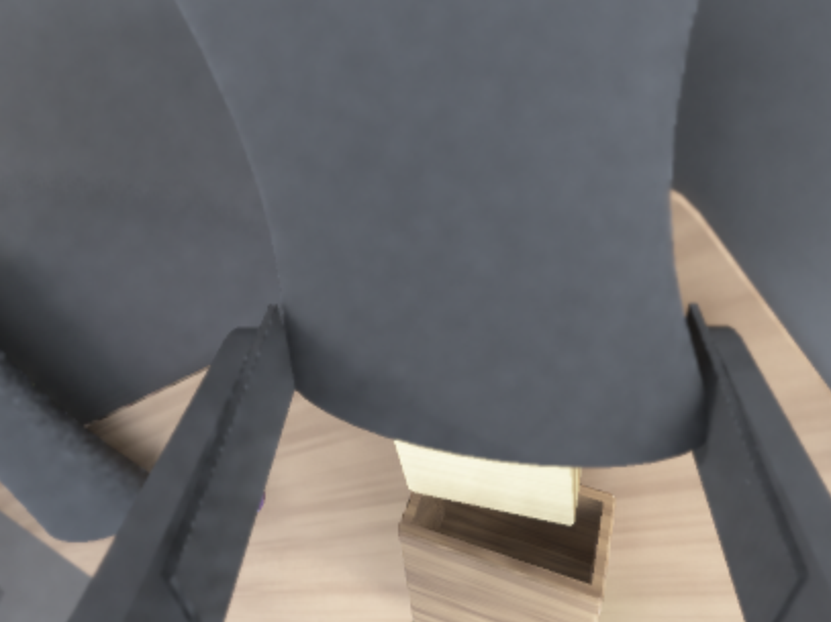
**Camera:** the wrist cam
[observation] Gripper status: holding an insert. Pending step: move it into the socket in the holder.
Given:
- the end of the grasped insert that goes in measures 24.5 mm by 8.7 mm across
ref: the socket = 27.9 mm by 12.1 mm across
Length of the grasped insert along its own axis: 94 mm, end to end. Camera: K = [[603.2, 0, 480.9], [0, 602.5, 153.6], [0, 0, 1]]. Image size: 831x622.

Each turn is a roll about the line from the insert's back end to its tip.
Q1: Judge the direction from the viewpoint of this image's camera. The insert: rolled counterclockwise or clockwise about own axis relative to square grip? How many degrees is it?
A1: Clockwise, 15 degrees

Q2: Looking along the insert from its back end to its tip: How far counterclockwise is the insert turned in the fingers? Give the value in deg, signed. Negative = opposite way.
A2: -15

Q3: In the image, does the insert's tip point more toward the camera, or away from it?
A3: Away
